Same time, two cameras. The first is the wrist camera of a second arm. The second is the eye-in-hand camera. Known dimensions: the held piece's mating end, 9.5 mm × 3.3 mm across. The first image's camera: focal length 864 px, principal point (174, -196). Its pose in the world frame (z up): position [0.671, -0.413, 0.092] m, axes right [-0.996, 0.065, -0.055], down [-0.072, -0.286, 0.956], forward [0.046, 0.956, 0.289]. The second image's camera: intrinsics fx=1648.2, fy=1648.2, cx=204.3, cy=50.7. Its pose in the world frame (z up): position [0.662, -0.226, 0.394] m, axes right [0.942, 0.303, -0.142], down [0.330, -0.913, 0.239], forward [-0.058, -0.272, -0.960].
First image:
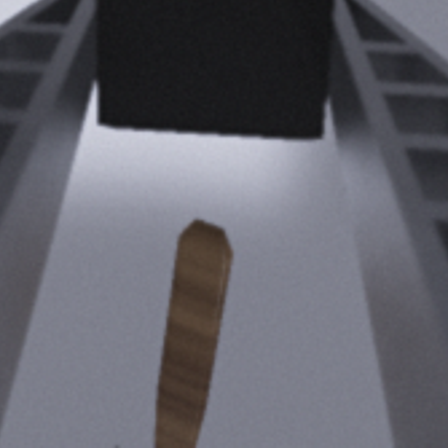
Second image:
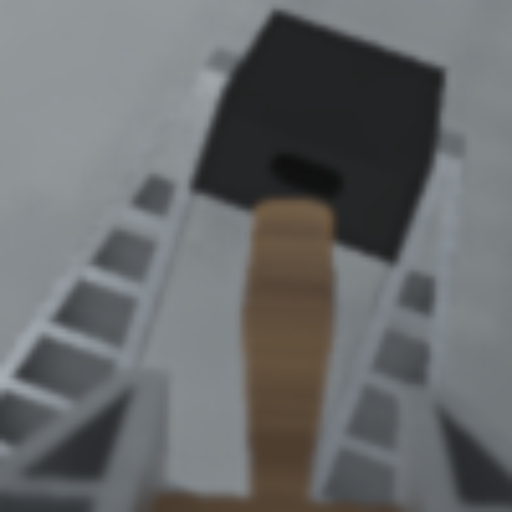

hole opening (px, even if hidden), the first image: (213, 107)
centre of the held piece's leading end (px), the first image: (208, 227)
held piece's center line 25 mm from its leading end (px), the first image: (191, 333)
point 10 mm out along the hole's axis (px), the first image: (211, 162)
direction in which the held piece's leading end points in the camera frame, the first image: [0.10, -0.92, -0.37]
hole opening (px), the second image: (306, 175)
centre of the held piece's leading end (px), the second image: (293, 207)
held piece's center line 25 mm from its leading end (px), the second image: (290, 268)
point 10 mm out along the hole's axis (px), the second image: (298, 197)
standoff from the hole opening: 26.3 mm
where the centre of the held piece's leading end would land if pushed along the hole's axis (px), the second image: (315, 147)
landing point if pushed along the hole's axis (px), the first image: (214, 89)
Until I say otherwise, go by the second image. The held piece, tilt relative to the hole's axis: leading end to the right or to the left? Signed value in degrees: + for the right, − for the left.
-5
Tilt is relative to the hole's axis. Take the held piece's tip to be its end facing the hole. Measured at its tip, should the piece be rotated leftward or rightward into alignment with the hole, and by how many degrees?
Rightward, 5°
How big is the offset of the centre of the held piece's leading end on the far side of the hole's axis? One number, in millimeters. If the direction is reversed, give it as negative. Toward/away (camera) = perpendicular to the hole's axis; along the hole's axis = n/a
-4.3
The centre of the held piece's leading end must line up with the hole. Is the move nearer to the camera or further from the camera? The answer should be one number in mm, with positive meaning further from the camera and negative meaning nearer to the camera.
4.3
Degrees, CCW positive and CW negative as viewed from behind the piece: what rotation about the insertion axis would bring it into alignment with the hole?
-16°
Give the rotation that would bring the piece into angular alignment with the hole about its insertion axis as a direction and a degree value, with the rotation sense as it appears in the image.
clockwise 16 deg
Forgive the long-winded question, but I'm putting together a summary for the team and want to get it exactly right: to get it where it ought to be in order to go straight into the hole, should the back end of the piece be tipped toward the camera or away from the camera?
Away
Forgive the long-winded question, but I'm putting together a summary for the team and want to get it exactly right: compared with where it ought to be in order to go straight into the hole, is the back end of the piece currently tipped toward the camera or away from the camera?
Toward
